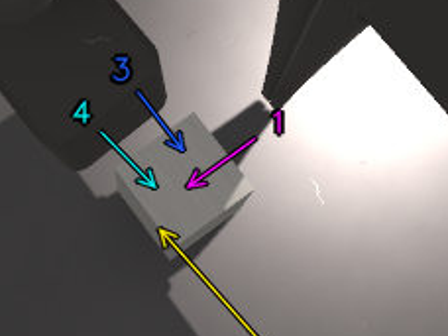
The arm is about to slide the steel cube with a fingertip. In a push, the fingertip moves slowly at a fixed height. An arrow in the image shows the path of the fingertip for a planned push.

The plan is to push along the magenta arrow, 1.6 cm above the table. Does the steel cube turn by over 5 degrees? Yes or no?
No

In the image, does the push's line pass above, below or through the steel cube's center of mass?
Through it

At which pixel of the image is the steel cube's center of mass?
[181, 189]

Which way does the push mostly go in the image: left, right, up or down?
left

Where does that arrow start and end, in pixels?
From [254, 138] to [188, 186]
